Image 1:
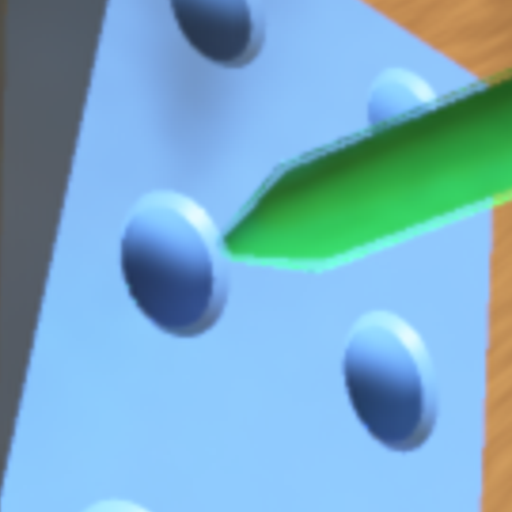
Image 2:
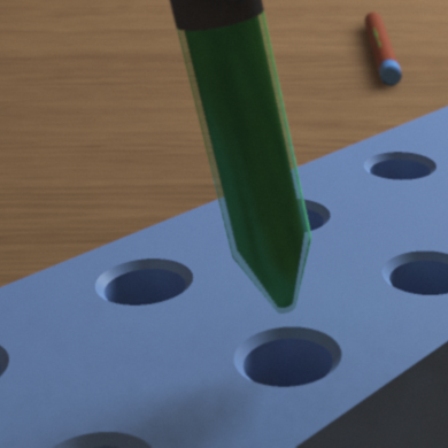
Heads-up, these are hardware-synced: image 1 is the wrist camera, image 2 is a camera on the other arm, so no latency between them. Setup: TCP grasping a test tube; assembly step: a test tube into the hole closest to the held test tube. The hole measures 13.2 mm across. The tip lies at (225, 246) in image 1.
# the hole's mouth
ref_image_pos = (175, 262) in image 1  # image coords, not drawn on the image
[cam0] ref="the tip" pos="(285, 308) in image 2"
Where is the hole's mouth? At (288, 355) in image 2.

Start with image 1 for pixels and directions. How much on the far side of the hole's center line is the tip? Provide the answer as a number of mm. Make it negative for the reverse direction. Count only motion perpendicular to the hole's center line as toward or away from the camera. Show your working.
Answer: Image 1: tip at (225, 246), hole at (175, 262)
Image 2: tip at (285, 308), hole at (288, 355)
Let g be the gap along the axis, d the offset away from image 1's camera, and s the offset downward in image 1
s ≈ 0.4 mm
In image 1 it looks 5.5 mm out along the axis: 0.69 g + 0.72 d = 5.5
In image 2 it looks -0.2 mm across the axis (right is positive): -0.99 d + 0.11 s = -0.2
Solving: g = 7.7 mm, d = 0.2 mm
So: 0.2
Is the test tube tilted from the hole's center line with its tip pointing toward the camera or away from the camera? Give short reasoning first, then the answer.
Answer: Tip at (225, 246)
30 mm back along its center line: (461, 152)
If it were straight, that would be at (432, 161)
The difference has a component of 34.3 px away from the camera
At about 6.26 px/mm, that's 34.3 / 6.26 = 5.5 mm
Its back end leans asin(5.5 / 30) = 11° that way, so its tip points toward the camera
So: toward
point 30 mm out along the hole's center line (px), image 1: (372, 181)
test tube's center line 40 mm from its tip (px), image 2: (226, 44)
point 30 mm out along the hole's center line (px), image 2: (285, 167)
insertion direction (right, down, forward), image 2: [-0.03, 0.94, 0.34]
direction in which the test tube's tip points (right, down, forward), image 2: [0.15, 0.93, 0.33]
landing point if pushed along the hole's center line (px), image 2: (286, 353)
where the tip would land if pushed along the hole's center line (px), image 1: (178, 265)
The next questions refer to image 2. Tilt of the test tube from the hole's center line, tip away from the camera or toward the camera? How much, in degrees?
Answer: toward, 2 deg
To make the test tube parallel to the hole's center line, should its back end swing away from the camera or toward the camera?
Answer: toward
